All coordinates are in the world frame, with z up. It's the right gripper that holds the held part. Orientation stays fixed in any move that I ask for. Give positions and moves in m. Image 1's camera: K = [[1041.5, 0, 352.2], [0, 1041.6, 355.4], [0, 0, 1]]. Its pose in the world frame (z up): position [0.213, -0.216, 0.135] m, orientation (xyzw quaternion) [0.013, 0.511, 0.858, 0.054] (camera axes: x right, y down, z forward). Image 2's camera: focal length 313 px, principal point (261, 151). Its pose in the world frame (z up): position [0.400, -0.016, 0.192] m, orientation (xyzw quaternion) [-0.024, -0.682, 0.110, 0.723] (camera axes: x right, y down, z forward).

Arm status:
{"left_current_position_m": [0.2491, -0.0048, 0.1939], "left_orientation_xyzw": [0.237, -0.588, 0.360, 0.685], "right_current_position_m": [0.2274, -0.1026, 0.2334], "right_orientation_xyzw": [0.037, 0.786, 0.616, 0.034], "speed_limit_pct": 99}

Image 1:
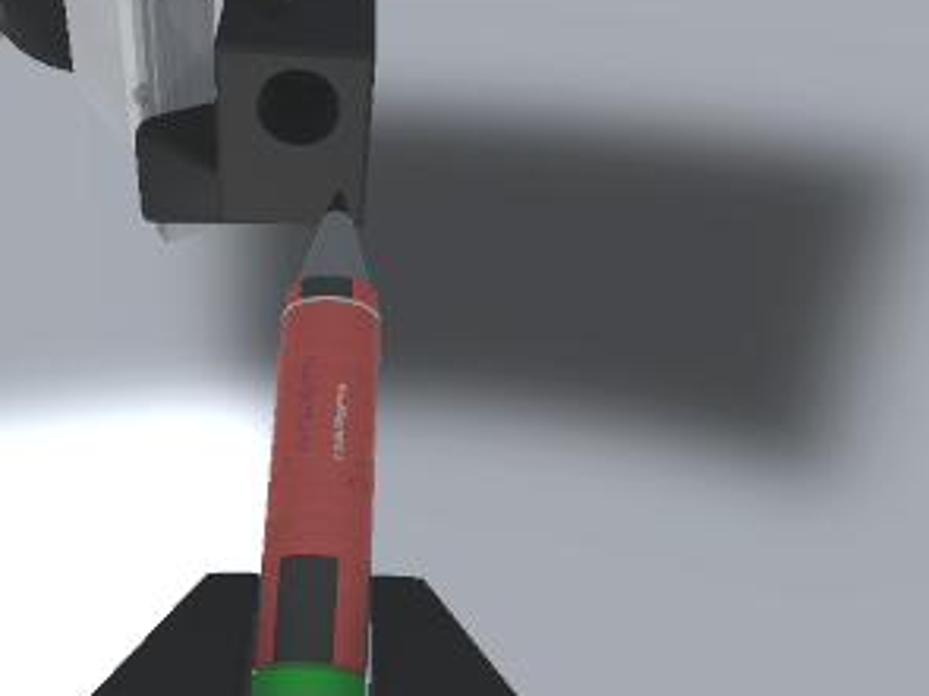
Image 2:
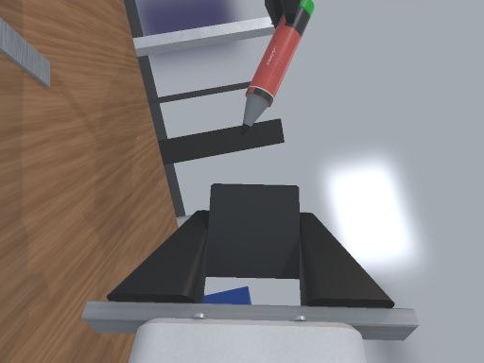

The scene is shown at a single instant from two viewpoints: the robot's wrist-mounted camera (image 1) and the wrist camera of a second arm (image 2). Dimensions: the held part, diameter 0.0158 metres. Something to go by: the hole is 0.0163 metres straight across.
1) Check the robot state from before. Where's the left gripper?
[0.2491, -0.0048, 0.1939]
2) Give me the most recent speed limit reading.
99%
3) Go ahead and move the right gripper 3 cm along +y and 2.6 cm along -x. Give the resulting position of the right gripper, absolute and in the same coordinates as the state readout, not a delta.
[0.2014, -0.0726, 0.2334]
